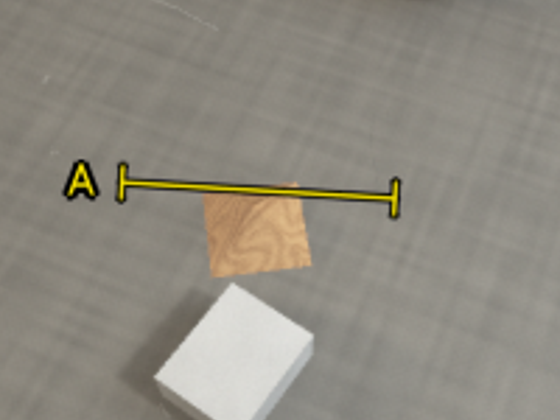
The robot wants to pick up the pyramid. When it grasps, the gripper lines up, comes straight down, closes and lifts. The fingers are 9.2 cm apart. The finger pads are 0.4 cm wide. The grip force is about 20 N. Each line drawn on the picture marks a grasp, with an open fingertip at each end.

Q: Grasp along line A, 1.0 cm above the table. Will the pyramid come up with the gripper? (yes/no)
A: no
